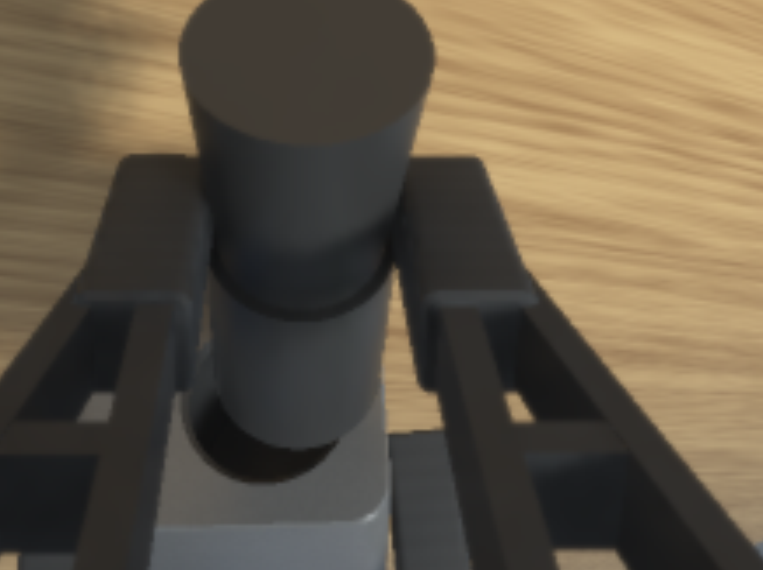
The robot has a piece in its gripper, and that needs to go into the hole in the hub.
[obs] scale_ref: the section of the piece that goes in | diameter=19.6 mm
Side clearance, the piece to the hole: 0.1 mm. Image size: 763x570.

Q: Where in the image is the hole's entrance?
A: (266, 395)
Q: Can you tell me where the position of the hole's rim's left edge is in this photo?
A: (188, 407)
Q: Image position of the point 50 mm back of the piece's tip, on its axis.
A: (306, 72)
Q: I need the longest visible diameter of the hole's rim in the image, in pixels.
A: 158 px
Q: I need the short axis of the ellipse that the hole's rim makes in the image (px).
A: 150 px
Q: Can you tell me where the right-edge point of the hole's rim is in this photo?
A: (343, 382)
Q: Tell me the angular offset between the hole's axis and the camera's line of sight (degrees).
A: 25°
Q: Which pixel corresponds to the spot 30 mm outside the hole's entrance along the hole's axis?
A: (246, 271)
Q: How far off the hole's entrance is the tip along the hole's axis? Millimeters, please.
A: 10.7 mm
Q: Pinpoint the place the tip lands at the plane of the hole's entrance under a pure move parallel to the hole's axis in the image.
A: (301, 409)
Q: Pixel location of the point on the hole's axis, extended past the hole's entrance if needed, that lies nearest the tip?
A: (259, 355)
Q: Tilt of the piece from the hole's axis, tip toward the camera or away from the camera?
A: toward
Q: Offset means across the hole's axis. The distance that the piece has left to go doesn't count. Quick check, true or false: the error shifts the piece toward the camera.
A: True
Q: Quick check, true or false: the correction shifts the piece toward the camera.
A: False
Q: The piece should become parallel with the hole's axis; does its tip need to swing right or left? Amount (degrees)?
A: right, 4°
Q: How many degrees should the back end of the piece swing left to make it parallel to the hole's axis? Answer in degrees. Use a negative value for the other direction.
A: 4
